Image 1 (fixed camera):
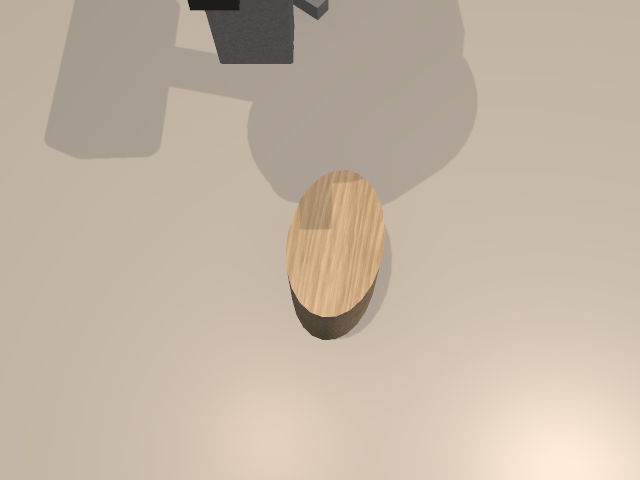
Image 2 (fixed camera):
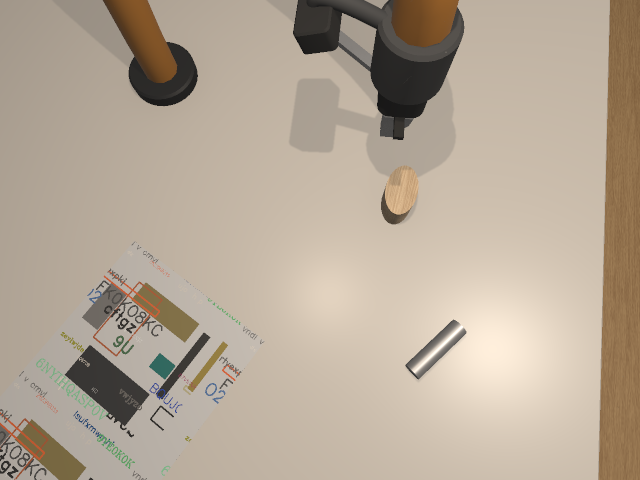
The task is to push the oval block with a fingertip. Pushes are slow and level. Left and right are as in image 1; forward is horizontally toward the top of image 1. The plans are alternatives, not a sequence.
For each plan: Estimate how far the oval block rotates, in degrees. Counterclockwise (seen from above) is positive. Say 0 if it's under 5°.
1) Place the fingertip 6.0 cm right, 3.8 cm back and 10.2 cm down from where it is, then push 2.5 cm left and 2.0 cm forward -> 34
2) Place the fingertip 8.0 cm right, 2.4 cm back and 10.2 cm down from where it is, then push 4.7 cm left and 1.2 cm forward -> 32
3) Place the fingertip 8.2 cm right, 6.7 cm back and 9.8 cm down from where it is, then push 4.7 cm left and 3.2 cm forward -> 23
